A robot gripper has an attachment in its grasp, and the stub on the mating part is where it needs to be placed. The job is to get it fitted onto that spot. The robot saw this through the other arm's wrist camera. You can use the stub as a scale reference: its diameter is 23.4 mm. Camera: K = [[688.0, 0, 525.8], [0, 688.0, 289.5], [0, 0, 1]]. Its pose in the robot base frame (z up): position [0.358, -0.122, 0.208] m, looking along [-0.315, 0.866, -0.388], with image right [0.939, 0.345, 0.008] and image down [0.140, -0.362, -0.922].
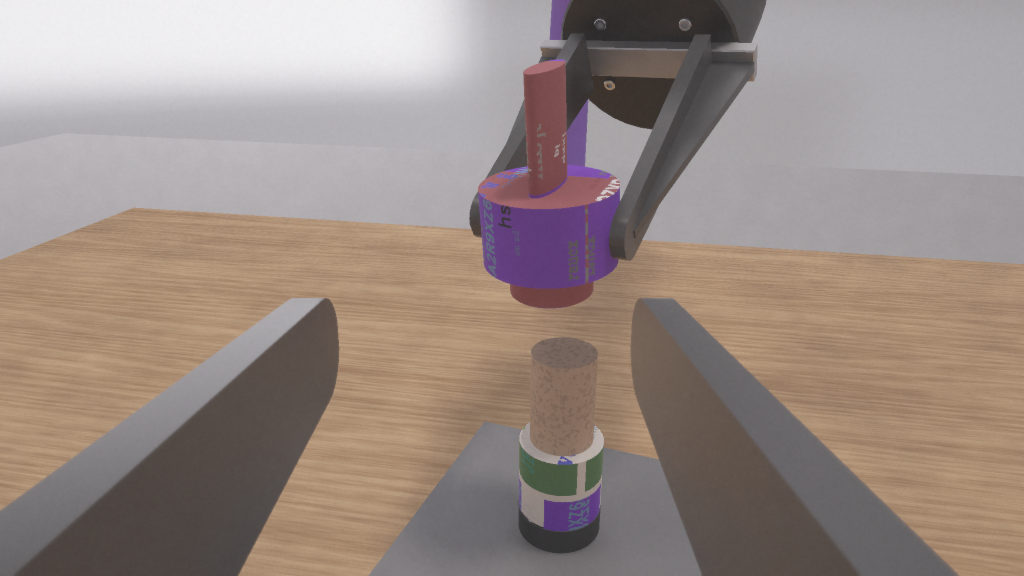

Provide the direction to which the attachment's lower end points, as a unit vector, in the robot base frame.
[0.03, 0.08, -1.00]

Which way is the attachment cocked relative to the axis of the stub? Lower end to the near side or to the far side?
Far side

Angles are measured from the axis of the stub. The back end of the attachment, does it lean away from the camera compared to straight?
No

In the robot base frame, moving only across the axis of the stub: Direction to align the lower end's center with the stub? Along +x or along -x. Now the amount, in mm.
+x, 4 mm

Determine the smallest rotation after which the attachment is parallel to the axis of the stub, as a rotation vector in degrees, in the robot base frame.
[-4, 1, 0]

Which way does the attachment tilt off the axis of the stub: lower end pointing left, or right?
Right

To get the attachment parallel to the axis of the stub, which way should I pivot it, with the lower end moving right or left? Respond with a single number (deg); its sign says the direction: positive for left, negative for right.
3

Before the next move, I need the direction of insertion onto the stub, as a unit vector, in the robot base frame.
[0.00, 0.00, -1.00]

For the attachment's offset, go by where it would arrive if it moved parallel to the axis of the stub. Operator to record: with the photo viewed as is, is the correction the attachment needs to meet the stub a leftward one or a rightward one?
Rightward

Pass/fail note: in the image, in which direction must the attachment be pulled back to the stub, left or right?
Right

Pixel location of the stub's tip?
(564, 352)

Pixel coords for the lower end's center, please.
(551, 289)

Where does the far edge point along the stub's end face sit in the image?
(564, 337)

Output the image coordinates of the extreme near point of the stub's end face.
(564, 368)

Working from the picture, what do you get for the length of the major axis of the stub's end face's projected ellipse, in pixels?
67 px

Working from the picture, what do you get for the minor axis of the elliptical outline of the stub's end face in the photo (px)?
31 px

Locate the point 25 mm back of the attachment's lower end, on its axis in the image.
(549, 219)

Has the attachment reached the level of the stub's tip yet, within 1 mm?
No
